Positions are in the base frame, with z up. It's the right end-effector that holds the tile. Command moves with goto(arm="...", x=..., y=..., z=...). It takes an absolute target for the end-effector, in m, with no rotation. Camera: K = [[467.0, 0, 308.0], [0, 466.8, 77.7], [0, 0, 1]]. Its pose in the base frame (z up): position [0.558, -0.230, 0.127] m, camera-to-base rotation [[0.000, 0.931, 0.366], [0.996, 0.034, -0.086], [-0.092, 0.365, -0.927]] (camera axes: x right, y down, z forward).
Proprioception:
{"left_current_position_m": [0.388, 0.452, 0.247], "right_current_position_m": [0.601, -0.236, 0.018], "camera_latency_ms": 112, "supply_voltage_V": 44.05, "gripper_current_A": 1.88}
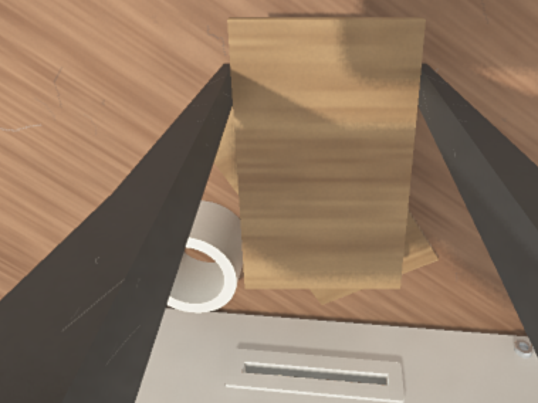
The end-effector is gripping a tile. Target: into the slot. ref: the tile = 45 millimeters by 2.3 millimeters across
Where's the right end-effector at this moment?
[0.601, -0.236, 0.018]
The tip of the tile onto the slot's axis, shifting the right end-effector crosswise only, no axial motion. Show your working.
Now at [0.601, -0.236, 0.018]
Move by [0.000, -0.002, 0.001]
x: 0.601 + 0.000 = 0.601
y: -0.236 - 0.002 = -0.238
z: 0.018 + 0.001 = 0.019
=> goto(arm="right", x=0.601, y=-0.238, z=0.019)
